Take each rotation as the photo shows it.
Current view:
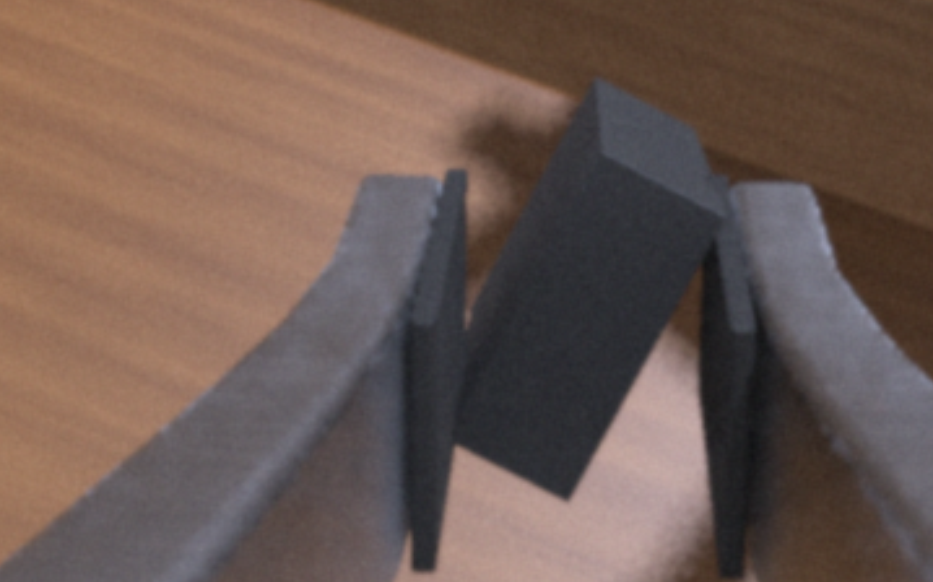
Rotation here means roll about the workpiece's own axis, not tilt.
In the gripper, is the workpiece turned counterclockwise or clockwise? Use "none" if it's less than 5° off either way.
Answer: Clockwise
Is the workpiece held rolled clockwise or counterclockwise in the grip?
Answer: Clockwise
